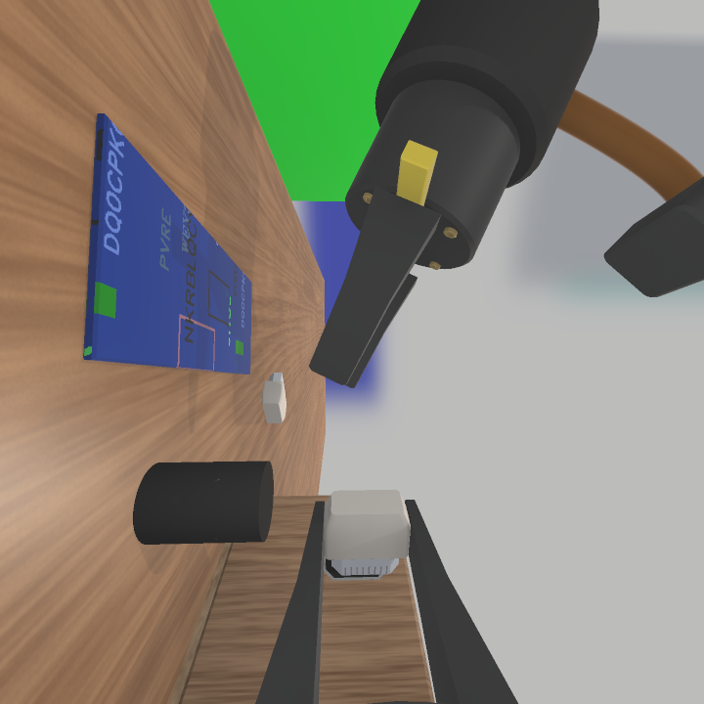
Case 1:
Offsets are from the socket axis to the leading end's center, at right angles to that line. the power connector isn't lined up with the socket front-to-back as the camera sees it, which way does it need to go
back, away from the camera
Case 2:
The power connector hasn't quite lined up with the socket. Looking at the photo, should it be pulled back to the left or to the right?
It should be pulled back to the left.
